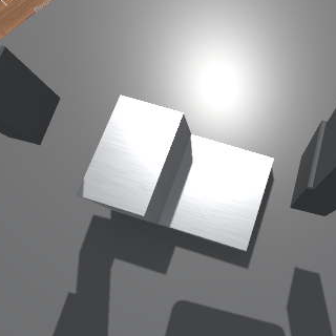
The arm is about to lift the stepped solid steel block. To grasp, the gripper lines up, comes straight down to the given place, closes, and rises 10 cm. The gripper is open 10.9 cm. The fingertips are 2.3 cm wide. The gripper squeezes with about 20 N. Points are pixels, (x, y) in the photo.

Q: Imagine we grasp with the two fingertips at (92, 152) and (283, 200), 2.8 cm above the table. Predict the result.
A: It's held firmly, and lifts cleanly.
